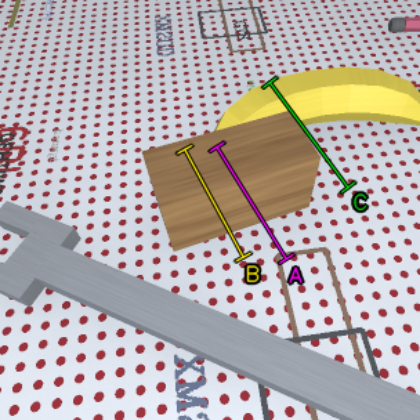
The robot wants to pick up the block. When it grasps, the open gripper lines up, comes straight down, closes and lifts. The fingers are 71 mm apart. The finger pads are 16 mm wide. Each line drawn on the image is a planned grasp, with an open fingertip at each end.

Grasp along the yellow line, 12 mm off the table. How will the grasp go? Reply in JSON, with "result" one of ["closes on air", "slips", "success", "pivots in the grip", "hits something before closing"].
{"result": "success"}
